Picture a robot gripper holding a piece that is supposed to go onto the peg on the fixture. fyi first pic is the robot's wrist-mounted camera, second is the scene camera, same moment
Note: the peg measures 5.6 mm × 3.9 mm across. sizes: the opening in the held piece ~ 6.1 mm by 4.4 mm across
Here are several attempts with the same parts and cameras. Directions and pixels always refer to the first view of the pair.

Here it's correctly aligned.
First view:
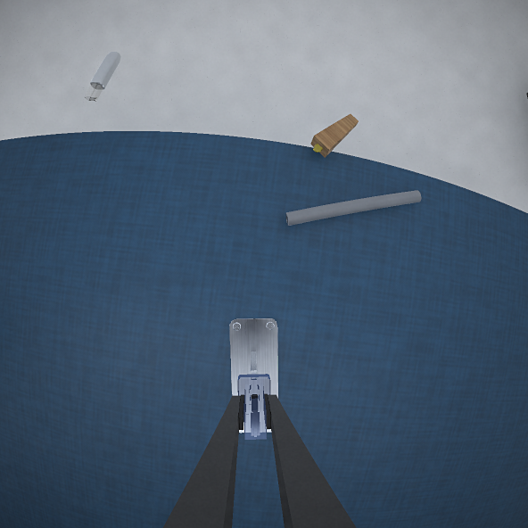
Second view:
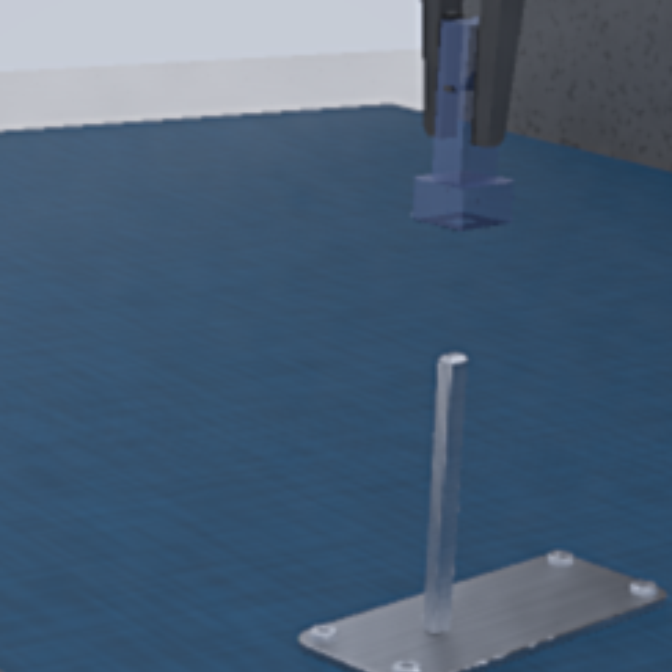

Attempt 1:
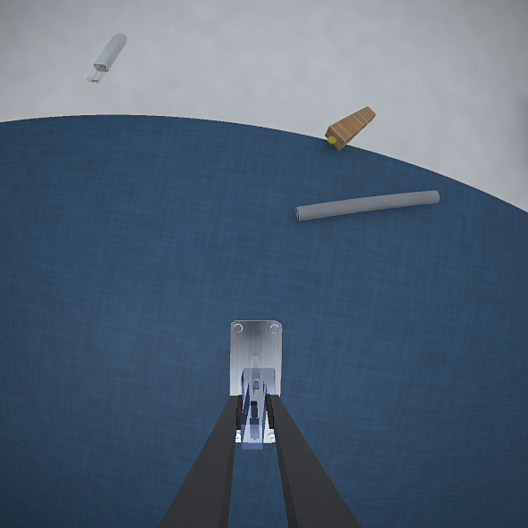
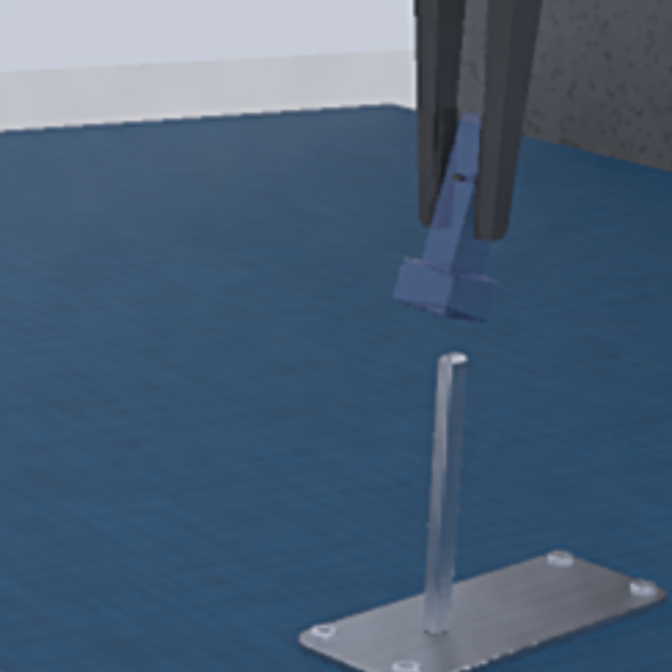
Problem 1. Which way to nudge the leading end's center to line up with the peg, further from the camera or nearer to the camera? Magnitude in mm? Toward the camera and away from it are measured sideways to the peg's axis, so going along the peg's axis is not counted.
Further, 3.3 mm
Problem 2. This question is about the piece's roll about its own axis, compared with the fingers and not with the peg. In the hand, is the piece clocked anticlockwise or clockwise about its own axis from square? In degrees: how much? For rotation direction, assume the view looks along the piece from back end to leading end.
Anticlockwise, 1 degree
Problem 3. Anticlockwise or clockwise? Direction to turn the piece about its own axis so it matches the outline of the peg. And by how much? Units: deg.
Clockwise, 2 degrees
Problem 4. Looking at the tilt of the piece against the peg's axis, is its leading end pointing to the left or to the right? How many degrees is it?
Right, 6 degrees
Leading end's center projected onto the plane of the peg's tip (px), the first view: (259, 377)

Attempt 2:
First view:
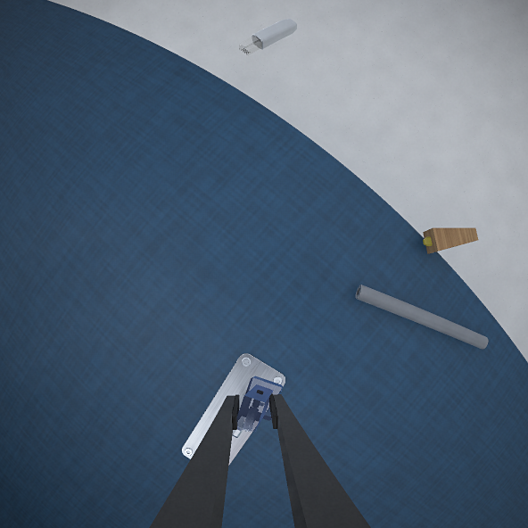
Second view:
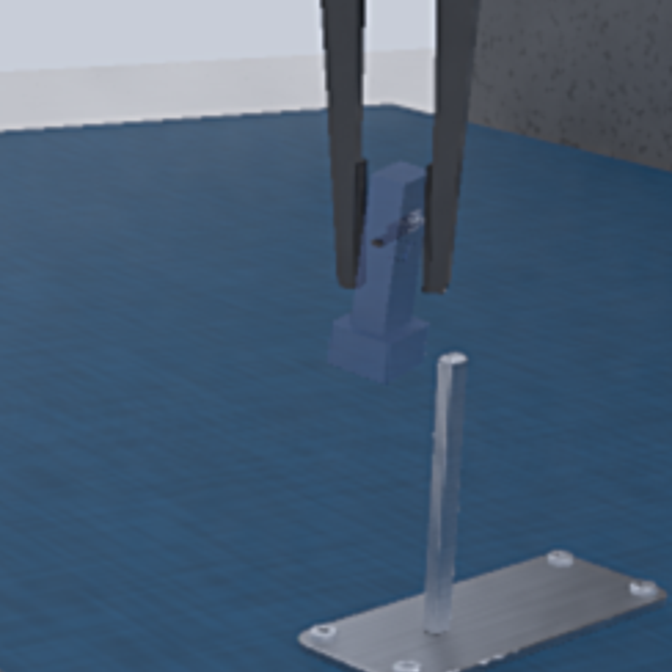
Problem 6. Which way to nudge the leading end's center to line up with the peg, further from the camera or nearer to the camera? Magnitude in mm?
Further, 21.2 mm
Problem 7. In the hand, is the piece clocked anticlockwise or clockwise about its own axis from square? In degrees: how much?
Clockwise, 20 degrees
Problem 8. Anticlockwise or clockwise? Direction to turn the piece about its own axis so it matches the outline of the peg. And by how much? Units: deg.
Clockwise, 14 degrees
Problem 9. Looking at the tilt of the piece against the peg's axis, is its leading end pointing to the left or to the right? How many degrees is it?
Right, 7 degrees
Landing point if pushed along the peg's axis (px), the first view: (263, 395)

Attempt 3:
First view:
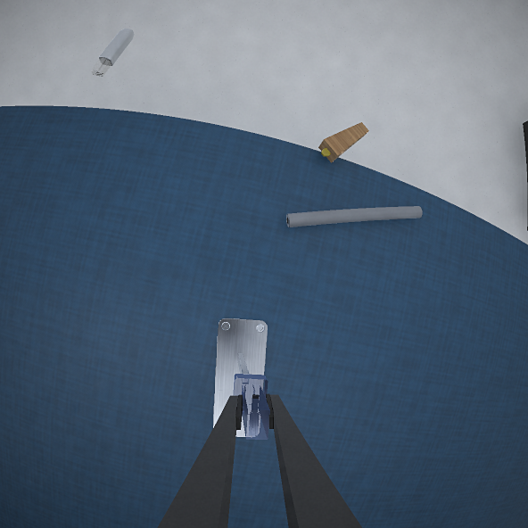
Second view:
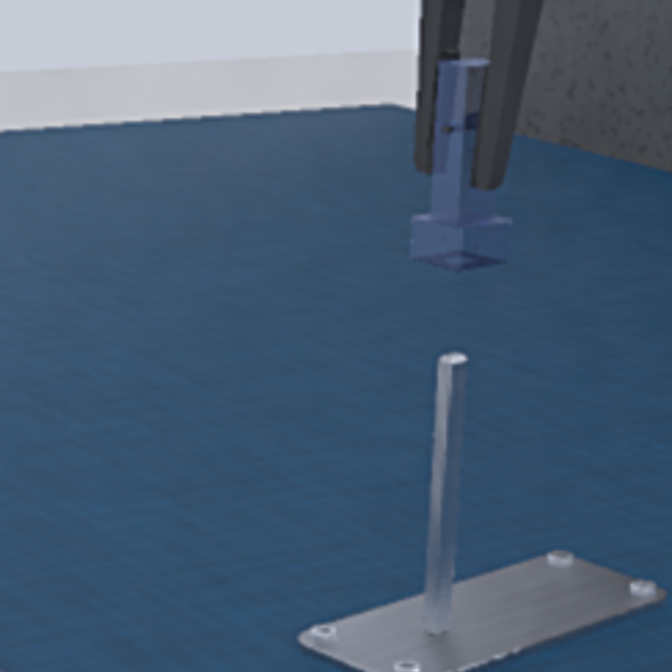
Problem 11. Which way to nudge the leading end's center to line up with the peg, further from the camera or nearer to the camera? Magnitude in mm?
Nearer, 0.1 mm
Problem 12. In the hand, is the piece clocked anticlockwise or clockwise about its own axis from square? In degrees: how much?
Clockwise, 5 degrees
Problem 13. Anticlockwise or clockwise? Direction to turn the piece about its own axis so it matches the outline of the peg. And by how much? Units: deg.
0 degrees
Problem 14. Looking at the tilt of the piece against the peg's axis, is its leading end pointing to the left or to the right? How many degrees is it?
0 degrees
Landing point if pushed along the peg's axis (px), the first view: (245, 379)

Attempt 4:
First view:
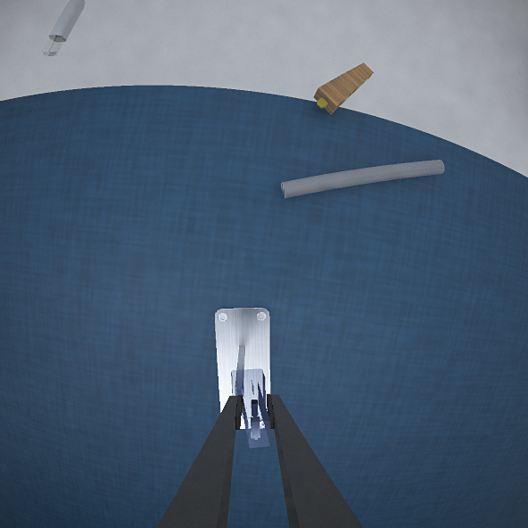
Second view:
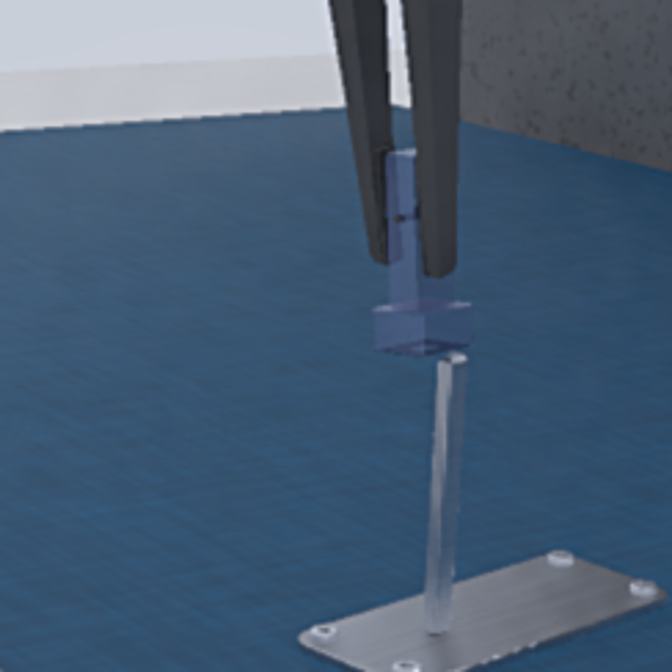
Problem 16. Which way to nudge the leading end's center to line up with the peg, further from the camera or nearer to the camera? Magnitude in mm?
Further, 5.2 mm
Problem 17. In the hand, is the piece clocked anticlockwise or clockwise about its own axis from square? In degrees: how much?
0 degrees
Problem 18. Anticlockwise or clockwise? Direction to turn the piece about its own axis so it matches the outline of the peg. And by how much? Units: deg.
0 degrees
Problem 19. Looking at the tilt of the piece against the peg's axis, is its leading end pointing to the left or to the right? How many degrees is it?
Left, 6 degrees
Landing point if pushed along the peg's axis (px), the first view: (247, 383)
